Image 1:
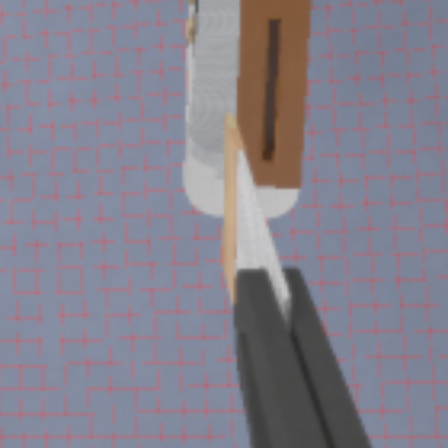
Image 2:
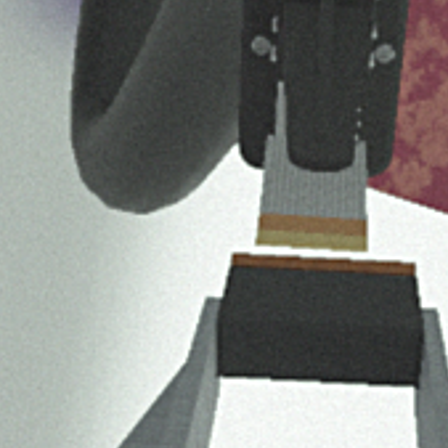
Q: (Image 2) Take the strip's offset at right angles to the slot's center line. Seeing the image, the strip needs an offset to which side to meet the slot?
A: The right
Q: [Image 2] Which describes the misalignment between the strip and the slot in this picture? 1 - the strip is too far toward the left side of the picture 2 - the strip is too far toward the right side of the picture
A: 1
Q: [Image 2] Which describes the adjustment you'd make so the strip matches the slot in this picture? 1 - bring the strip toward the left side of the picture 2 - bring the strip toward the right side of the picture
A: 2
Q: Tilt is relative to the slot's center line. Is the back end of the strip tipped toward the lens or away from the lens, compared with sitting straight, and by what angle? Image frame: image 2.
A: Toward the lens, 9°
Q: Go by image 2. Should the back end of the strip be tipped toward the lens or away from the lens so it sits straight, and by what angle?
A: Away from the lens, 9°
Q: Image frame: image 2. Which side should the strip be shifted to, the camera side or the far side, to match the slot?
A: The camera side, 4.9 mm.
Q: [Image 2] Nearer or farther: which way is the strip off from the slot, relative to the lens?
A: Farther
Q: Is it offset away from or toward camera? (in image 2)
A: Away
